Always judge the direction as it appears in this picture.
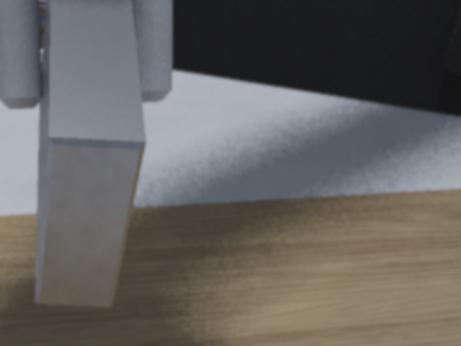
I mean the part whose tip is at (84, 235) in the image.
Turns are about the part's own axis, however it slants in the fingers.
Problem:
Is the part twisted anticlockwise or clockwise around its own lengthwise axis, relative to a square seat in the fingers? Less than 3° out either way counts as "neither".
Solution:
Clockwise
